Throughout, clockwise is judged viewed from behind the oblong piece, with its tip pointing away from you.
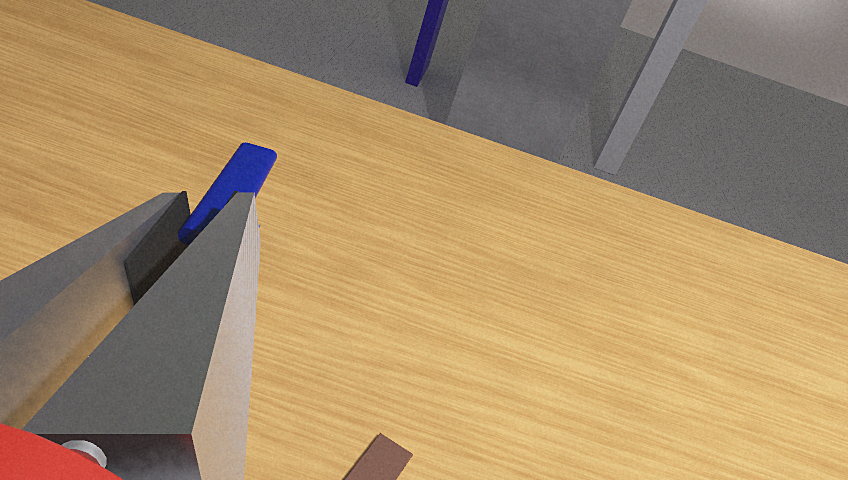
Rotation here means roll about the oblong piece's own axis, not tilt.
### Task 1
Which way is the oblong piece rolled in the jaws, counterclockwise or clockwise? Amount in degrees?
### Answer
17.3° clockwise
